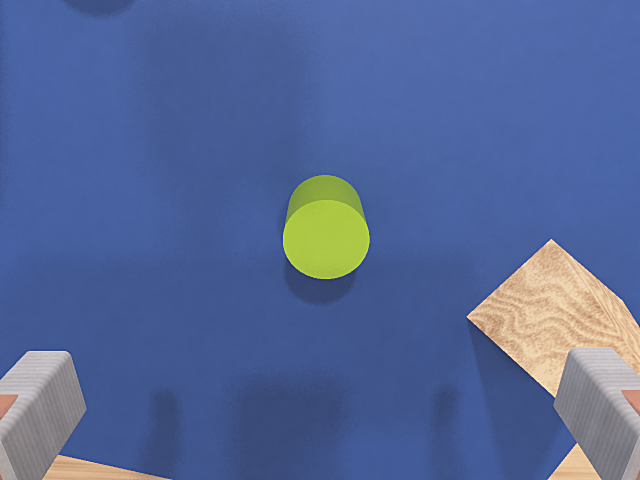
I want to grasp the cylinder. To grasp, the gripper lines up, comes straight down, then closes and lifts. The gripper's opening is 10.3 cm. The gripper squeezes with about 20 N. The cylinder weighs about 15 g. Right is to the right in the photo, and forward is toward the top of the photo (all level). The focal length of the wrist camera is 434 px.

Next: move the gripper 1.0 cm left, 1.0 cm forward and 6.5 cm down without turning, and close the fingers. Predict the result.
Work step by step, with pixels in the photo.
Open fingertips: (139, 224) and (441, 222)
Their height above the table: 1.5 cm
Way in: clear.
The fingers overlap it by 1.3 cm from their tips.
Width at the pads: 2.7 cm
Once gripped, the pads press on it head-on.
Weight: about 15 g
Center of mass: (325, 224), 0.1 cm horizontally from the middle of where it's gripped
The pads can hold that.
Answer: It's held firmly, and lifts cleanly.
